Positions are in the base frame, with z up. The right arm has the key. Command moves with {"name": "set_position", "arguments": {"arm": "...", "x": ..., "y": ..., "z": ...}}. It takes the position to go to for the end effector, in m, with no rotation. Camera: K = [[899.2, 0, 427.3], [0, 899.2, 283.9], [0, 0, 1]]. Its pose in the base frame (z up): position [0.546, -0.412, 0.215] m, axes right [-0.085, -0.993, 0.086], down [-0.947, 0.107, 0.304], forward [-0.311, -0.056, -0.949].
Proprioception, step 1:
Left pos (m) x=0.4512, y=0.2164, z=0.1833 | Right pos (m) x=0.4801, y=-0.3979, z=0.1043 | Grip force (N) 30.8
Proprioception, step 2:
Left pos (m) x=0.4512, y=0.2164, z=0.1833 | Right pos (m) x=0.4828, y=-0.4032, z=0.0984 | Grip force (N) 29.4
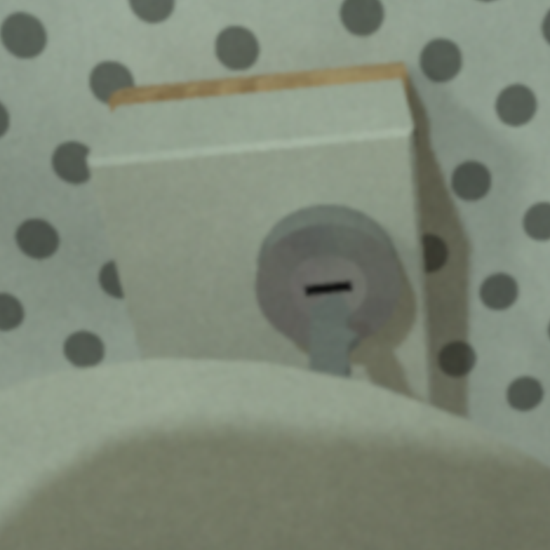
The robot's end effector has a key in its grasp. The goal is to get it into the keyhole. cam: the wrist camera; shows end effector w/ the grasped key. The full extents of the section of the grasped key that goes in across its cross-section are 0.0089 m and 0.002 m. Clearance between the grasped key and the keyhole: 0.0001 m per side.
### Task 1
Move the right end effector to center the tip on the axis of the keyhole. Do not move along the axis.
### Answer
{"name": "set_position", "arguments": {"arm": "right", "x": 0.4803, "y": -0.4017, "z": 0.0978}}
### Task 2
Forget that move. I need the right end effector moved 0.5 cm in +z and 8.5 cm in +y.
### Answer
{"name": "set_position", "arguments": {"arm": "right", "x": 0.4828, "y": -0.3182, "z": 0.1034}}
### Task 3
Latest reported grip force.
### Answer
29.4 N
